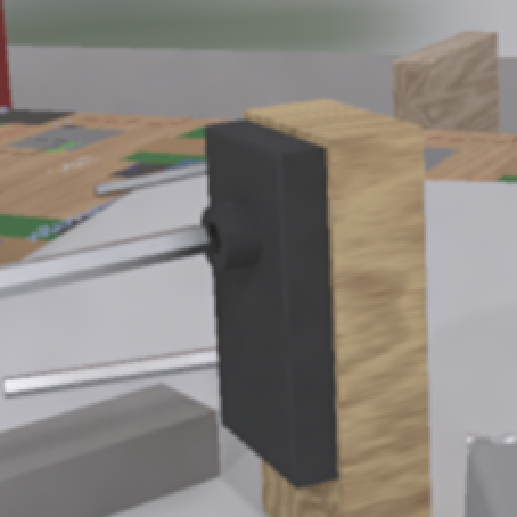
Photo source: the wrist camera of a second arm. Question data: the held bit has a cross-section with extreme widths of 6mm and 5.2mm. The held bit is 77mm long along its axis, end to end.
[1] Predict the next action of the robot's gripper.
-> Tilt the held bit's back end 2.2° up in the image and 7.9° farther from the camera, pivoting on its leading end. Move the held bit 0.5 mm down in the image and 1.2 mm closer to the camera. Then guide it straight in.
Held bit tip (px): (202, 238)
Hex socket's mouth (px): (213, 239)
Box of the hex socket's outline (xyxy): [206, 223, 219, 255]
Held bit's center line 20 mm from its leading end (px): (110, 258)
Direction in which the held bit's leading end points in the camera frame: [0.85, -0.16, 0.51]
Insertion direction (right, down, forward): [0.91, -0.14, 0.38]
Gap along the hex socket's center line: 1.7 mm
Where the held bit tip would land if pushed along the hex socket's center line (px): (210, 237)
